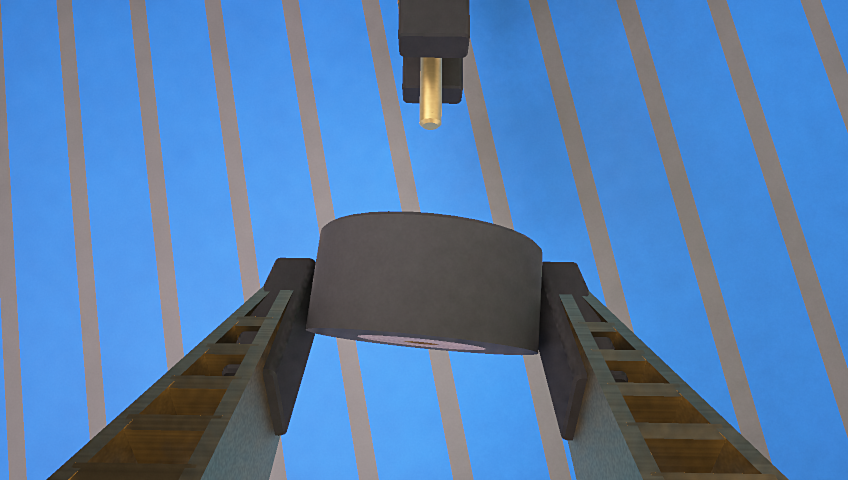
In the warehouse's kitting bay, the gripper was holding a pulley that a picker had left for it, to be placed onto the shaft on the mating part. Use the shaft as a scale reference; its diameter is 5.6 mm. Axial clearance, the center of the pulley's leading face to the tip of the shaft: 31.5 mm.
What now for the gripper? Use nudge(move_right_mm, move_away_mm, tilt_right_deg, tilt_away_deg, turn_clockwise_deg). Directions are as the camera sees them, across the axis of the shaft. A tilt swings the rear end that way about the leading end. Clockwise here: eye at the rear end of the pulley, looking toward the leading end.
nudge(-0.5, 4.5, 5, 0, 0)
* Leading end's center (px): x=431, y=244
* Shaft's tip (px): x=430, y=126
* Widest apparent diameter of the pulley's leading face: 222 px
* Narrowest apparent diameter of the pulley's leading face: 54 px
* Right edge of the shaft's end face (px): x=438, y=126
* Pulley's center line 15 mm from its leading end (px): x=424, y=310
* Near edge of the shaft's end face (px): x=430, y=122
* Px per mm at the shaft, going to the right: 4.0
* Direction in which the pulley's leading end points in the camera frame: [0.10, -0.96, 0.25]
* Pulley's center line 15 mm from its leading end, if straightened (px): x=430, y=311
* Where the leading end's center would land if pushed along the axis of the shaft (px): x=432, y=117
